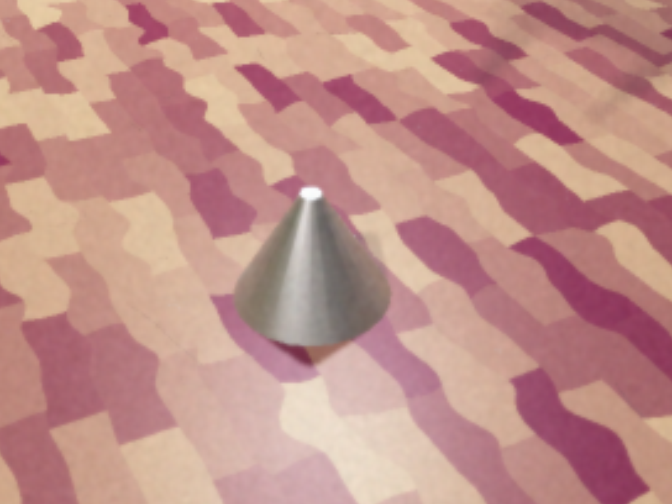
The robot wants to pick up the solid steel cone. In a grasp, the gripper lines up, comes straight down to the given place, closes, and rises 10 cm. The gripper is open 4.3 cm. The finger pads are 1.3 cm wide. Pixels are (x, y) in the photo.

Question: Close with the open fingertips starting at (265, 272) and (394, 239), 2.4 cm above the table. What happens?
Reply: It slips out as the fingers close.
